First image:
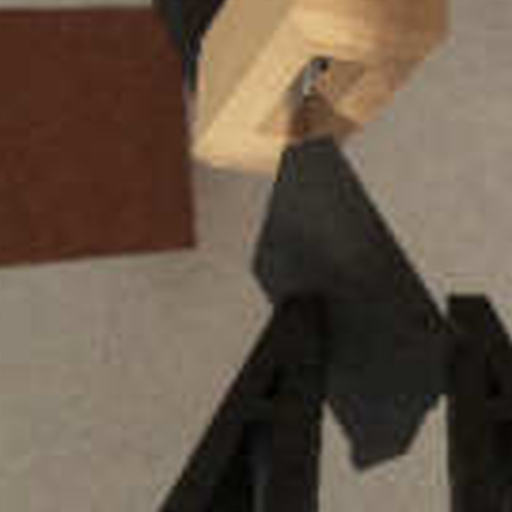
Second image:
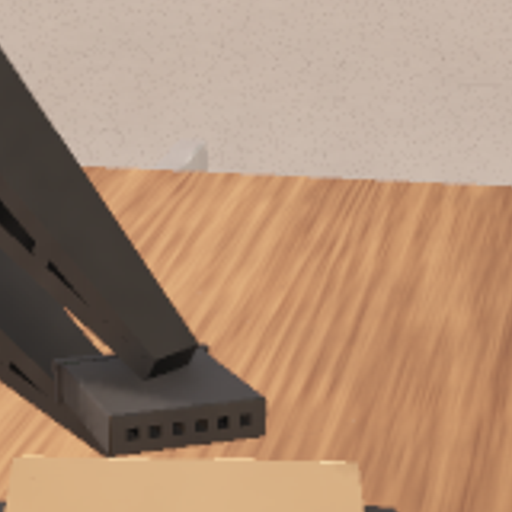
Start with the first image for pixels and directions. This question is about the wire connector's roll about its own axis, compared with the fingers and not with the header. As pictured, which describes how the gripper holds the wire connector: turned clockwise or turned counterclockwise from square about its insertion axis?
It's held turned clockwise from square.
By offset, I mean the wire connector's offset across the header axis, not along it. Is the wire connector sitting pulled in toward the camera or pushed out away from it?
Pushed out away from the camera, 4.4 mm.
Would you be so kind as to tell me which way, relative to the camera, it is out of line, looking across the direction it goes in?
Away from the camera
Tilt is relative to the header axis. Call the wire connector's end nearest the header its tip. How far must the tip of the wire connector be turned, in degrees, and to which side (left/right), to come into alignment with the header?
29 degrees, right
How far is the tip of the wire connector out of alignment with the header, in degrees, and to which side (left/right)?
29 degrees, left
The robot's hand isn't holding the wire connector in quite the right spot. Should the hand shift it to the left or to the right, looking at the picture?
It should shift it to the right.
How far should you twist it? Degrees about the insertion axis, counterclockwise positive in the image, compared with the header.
-3
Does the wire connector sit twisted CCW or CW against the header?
It sits twisted 3° CCW.
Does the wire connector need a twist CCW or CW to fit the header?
It needs a 3° twist CW.
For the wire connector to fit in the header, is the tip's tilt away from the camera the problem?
Yes
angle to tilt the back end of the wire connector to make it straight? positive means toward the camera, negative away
-14°
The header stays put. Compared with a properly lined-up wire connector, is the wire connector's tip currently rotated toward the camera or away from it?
The tip is rotated 14° away from the camera.
